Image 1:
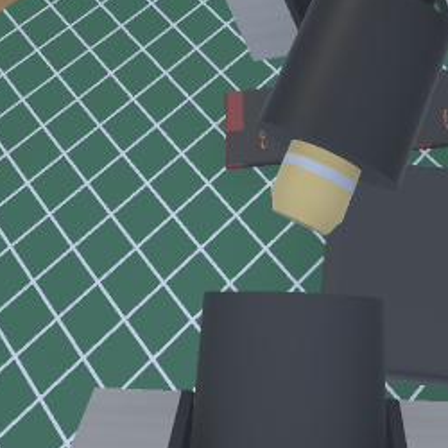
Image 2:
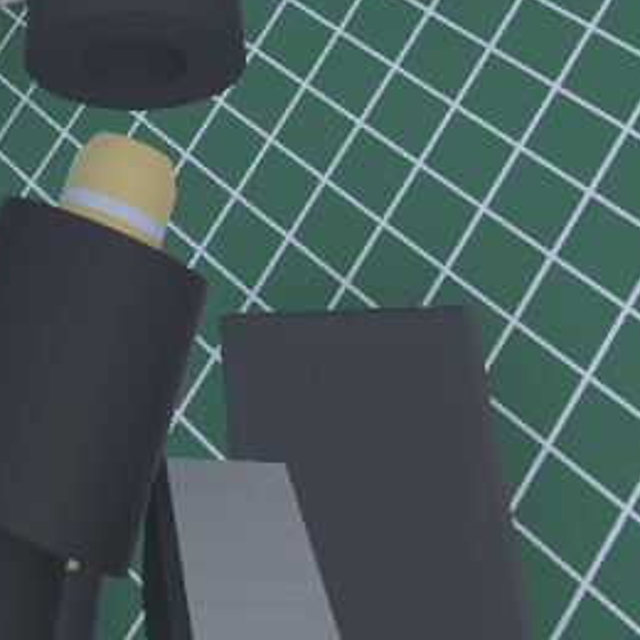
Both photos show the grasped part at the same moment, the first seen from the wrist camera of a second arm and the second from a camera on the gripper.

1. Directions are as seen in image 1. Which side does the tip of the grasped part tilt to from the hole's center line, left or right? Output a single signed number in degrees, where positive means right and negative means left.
-21.5
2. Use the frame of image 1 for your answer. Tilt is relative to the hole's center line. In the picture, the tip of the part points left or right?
left
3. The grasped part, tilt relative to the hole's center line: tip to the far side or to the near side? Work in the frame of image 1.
Far side
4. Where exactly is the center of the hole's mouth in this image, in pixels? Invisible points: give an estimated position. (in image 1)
(293, 296)
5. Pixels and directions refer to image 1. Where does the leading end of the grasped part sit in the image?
(299, 222)
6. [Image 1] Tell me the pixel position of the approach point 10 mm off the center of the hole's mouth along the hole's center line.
(296, 219)
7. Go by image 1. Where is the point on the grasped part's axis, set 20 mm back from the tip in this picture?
(351, 94)
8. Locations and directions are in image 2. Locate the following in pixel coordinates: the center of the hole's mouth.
(134, 64)
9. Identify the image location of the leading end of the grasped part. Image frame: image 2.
(134, 149)
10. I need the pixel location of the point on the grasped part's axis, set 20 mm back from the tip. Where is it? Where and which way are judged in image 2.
(66, 347)
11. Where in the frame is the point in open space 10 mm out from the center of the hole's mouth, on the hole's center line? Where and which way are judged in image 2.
(136, 152)
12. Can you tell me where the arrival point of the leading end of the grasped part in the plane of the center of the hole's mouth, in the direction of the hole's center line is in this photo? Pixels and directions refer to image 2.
(132, 65)
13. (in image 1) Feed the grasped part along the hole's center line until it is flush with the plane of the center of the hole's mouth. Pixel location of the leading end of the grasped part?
(296, 297)
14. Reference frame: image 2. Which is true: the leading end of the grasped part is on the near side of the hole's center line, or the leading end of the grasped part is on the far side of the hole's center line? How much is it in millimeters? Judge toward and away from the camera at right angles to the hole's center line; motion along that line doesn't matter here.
0.3 mm to the far side
